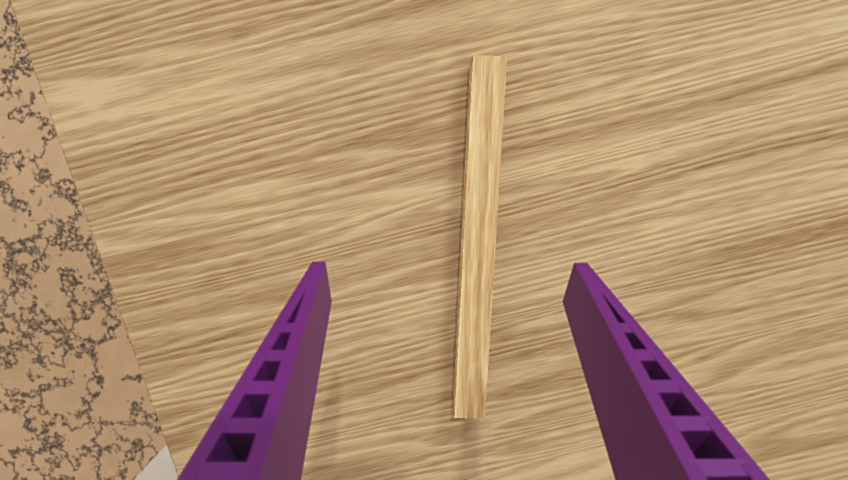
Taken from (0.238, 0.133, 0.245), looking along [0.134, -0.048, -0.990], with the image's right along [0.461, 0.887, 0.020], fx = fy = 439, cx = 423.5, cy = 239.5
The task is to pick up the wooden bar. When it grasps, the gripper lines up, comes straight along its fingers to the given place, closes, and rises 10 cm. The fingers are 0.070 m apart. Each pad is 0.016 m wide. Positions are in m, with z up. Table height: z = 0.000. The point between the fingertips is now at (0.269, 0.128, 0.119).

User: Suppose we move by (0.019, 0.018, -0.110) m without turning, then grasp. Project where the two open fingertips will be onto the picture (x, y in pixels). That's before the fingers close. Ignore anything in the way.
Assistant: (414, 249) and (543, 249)

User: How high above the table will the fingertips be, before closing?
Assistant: 0.010 m

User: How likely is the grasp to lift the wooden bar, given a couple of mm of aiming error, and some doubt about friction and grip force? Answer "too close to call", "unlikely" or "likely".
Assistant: likely
